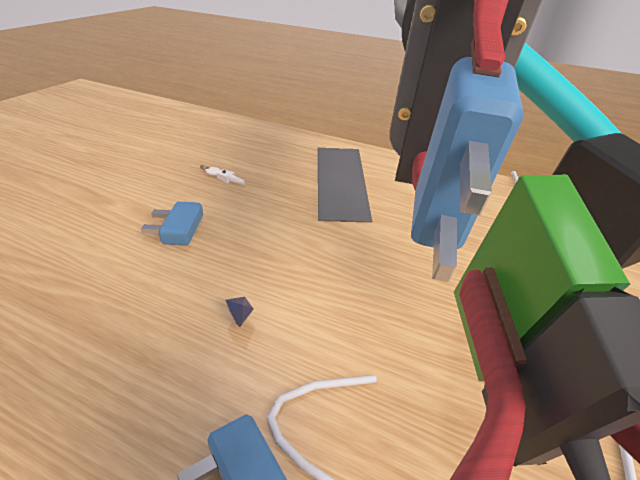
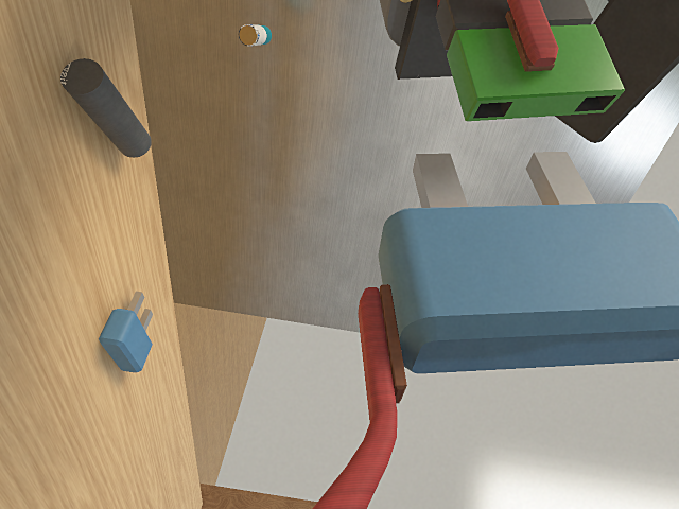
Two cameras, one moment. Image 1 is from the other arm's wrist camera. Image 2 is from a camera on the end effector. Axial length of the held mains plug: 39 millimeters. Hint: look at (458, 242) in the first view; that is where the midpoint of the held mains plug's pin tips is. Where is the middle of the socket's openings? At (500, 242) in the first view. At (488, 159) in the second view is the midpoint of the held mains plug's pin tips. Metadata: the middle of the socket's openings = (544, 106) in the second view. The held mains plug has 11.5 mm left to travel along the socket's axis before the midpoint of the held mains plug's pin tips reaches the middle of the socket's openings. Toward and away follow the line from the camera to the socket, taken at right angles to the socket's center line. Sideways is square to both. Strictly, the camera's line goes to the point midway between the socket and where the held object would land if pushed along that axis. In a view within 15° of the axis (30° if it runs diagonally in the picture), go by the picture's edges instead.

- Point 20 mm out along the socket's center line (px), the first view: (468, 160)
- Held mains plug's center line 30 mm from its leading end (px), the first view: (458, 157)
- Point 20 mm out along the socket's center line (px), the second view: (576, 194)
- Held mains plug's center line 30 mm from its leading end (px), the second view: (543, 295)
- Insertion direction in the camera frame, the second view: [-0.13, -0.93, 0.35]
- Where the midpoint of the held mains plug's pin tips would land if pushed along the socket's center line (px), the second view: (473, 109)
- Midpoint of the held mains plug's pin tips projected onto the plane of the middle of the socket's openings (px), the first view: (473, 289)
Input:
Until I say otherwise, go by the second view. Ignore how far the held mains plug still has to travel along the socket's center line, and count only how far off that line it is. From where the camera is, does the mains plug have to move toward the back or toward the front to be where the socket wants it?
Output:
back
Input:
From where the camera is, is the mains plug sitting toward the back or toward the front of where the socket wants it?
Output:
front
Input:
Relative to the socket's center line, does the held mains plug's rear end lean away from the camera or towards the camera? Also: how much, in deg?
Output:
Towards, 16 deg
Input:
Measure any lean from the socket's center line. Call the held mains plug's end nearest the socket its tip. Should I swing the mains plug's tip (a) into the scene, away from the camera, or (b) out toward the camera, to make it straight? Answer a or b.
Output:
b
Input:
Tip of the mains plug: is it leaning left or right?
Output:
Left.
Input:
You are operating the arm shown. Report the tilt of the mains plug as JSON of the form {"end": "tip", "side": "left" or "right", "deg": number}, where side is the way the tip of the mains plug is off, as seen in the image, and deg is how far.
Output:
{"end": "tip", "side": "left", "deg": 5}
